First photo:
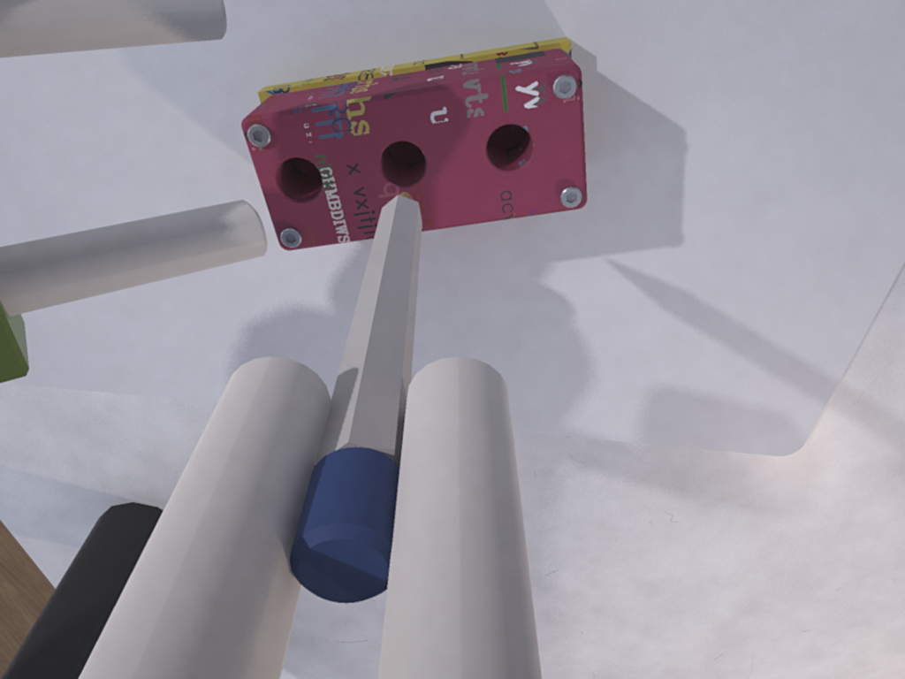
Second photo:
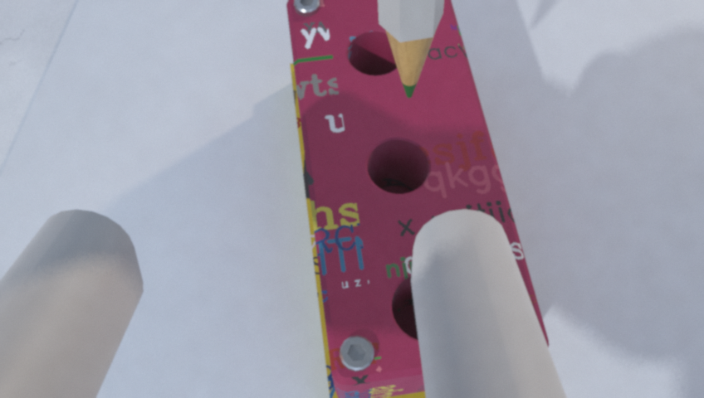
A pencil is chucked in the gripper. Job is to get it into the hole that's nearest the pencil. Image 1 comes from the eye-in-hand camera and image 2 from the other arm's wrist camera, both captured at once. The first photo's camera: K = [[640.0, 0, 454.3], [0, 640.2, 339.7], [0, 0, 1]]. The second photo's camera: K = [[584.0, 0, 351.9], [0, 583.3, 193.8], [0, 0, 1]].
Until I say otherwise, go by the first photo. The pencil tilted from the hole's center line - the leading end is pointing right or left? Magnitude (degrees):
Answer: 0°
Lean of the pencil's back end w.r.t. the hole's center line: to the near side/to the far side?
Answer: near side
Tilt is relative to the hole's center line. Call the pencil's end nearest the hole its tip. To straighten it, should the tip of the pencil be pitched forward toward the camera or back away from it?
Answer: The tip should be pitched forward toward the camera.
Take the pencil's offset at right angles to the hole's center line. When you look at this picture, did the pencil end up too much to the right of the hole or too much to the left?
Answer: right
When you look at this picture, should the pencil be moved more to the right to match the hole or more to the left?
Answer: left
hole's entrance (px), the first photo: (403, 164)
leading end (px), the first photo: (405, 192)
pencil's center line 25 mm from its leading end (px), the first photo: (401, 220)
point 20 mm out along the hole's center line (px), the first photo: (398, 185)
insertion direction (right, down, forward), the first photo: [0.00, -0.53, 0.85]
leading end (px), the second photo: (409, 95)
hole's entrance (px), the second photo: (398, 165)
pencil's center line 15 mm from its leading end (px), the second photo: (410, 43)
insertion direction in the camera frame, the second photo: [0.00, 0.44, 0.90]
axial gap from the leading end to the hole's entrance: 24.0 mm
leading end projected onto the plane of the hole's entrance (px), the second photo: (400, 156)
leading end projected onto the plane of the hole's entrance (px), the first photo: (410, 166)
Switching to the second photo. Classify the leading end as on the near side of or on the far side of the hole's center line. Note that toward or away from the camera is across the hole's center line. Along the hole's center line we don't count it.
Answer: far side
